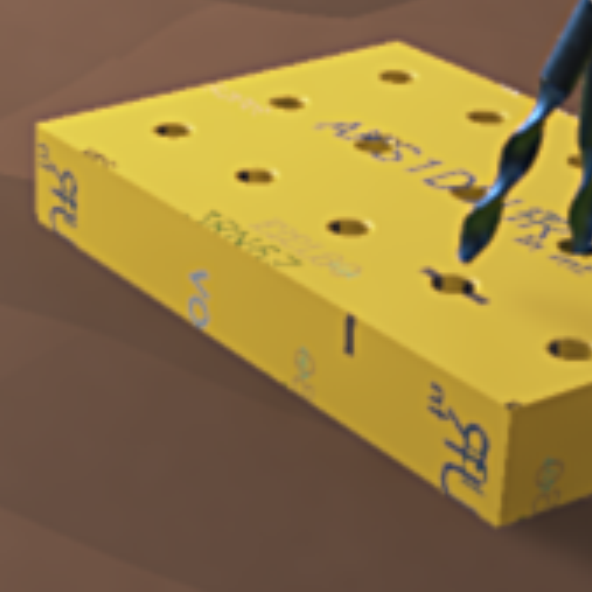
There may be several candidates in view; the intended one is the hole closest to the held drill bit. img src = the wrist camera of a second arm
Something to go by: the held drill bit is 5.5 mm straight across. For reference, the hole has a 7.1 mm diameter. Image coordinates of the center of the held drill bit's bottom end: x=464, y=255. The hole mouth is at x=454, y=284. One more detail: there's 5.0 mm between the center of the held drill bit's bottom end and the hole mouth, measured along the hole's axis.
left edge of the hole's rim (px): x=430, y=282
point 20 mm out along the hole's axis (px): x=464, y=163
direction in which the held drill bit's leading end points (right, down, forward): [-0.30, 0.75, 0.59]
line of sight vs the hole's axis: 65°
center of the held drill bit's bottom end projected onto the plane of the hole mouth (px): x=461, y=285
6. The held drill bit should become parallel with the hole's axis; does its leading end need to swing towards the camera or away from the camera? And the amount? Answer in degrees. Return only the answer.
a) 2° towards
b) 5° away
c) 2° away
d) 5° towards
d
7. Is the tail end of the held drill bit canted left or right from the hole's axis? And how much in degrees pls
20° right
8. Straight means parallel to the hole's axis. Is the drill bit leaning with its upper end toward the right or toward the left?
Its upper end is leaning toward the right.
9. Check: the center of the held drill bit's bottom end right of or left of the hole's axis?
right
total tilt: 21°
